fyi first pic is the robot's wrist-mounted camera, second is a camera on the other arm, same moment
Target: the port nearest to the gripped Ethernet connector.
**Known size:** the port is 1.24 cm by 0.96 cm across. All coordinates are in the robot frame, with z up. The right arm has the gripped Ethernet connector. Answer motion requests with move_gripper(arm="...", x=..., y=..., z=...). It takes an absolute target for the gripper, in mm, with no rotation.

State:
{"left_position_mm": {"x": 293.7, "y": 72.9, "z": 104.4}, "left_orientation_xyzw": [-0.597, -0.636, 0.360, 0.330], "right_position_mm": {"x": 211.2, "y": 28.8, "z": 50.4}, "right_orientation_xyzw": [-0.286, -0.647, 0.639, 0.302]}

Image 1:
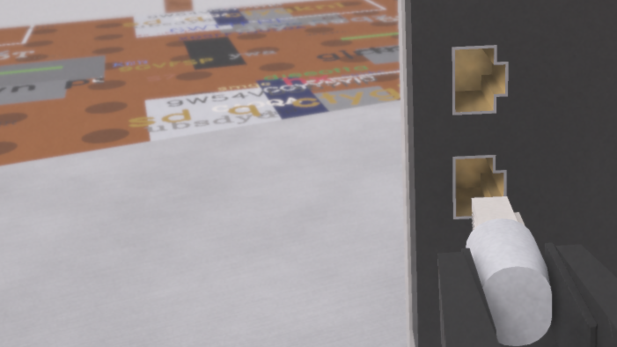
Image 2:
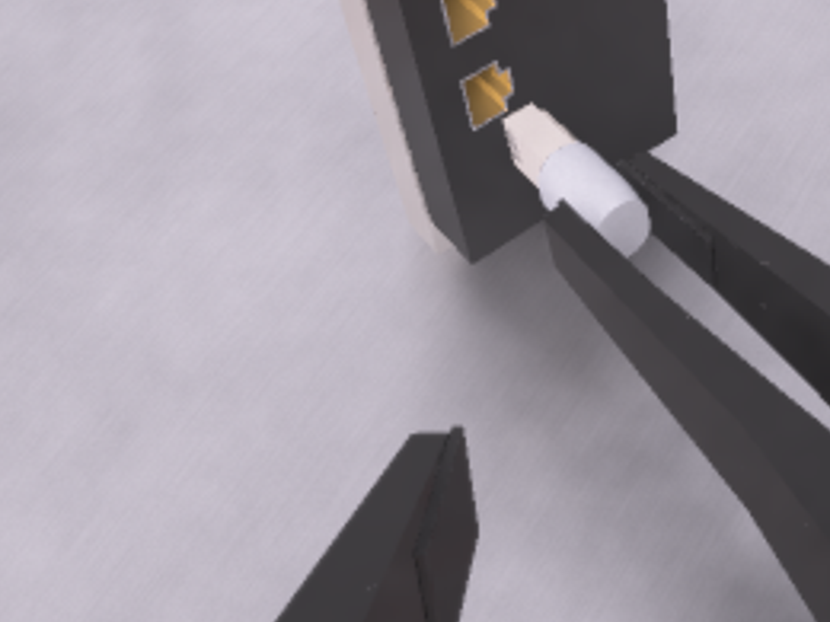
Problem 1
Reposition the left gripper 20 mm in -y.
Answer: move_gripper(arm="left", x=293.7, y=52.9, z=104.4)
